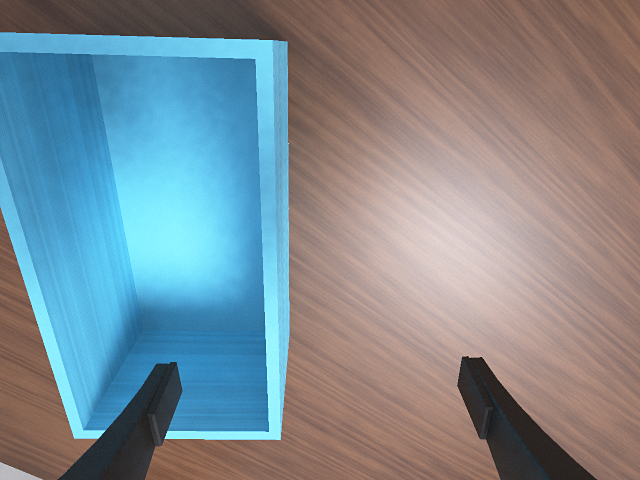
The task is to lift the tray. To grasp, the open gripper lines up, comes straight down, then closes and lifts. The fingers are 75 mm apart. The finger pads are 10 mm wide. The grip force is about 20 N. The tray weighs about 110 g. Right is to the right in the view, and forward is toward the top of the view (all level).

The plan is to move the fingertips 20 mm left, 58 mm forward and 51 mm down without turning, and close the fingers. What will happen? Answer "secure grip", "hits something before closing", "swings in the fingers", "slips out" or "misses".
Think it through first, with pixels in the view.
Open fingertips: [137, 121] and [372, 117]
Their height above the table: 28 mm
Way in: clear.
The fingers overlap it by 32 mm from their tips.
Width at the pads: 3 mm
Once gripped, the pads press on it head-on.
Weight: about 110 g
Center of mass: [185, 232], 54 mm horizontally from the middle of where it's gripped
The pads can hold that.
Answer: secure grip

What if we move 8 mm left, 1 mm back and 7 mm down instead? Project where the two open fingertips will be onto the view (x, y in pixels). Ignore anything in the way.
[159, 362] and [421, 357]

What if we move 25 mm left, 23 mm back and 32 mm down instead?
[145, 360] and [352, 356]

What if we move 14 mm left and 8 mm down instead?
[138, 357] and [401, 352]

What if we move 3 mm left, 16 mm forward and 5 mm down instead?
[165, 315] and [449, 309]

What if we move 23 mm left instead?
[93, 376] and [373, 371]
